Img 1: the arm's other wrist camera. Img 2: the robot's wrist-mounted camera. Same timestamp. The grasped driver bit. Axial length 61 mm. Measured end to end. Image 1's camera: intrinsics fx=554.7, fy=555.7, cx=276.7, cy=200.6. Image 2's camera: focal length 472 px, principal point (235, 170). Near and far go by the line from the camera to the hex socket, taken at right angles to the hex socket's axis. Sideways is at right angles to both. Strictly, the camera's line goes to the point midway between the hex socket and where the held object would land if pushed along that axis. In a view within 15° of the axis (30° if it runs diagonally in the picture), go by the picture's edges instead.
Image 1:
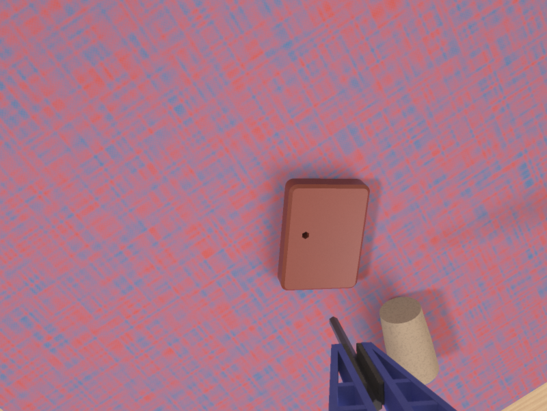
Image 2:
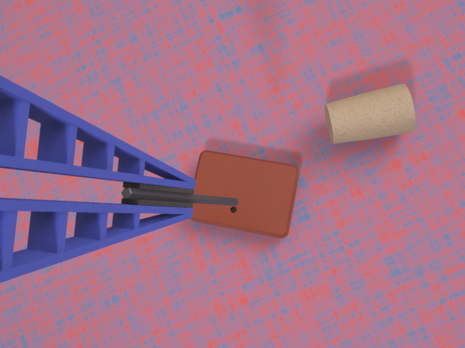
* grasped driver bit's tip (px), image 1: (333, 320)
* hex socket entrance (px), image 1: (305, 235)
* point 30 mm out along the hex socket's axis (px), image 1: (326, 269)
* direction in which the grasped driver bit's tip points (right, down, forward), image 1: [-0.06, -0.10, 0.99]
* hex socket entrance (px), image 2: (233, 209)
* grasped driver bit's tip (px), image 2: (235, 202)
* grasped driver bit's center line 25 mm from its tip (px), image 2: (200, 199)
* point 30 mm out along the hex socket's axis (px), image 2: (222, 199)
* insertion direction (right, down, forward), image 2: [0.14, 0.21, 0.97]
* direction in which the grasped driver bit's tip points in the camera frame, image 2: [0.42, 0.10, 0.90]
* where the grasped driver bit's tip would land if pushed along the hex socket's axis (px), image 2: (250, 218)
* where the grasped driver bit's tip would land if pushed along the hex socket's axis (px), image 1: (297, 254)
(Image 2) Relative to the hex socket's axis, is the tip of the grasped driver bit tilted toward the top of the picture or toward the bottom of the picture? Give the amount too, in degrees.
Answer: 6° up
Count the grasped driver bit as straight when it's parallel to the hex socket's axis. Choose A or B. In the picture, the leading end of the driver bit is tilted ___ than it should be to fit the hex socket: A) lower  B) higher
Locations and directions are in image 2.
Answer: B
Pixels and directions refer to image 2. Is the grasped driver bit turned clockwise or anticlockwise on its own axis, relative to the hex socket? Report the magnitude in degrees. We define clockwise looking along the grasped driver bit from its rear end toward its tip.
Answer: Can't tell exactly from this view: probably between 3° clockwise and 32° anticlockwise. I'd look again from closer, or from another side.
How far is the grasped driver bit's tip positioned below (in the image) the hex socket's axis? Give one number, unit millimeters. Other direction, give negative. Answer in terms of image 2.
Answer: +4
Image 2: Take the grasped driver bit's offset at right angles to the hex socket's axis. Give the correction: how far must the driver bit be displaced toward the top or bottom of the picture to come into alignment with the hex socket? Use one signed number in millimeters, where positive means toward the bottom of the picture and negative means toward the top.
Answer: -4 mm
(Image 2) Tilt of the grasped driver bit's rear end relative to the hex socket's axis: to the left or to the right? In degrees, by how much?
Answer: 17° left
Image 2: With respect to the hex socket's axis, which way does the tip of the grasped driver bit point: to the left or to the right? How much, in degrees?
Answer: 17° right
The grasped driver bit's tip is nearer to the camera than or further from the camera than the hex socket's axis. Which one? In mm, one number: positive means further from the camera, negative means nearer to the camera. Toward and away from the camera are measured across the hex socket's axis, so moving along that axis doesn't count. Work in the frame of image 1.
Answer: +6
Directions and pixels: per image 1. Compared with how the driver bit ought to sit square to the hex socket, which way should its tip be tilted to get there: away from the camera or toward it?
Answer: Toward it
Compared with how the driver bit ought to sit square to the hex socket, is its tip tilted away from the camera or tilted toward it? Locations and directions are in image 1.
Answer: Away from the camera
